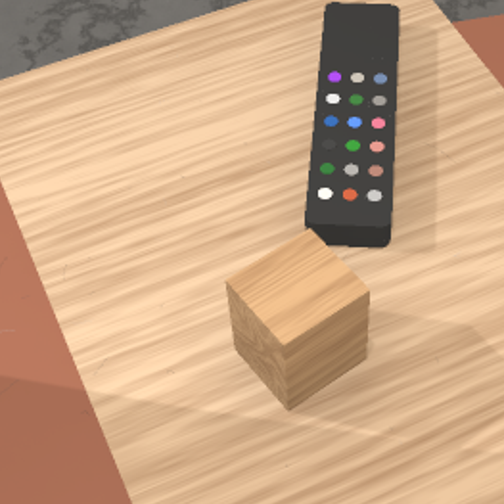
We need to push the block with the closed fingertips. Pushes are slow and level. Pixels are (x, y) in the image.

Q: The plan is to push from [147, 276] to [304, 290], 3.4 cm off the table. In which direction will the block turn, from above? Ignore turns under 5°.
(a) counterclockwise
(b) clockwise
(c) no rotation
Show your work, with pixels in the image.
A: In the image, it goes mostly right.
The center of mass is at [299, 321]. Projected to the push's height, it's at [298, 312].
The push's line passes above the center of mass.
Pushing right, above the center of mass, turns it clockwise.
Answer: b
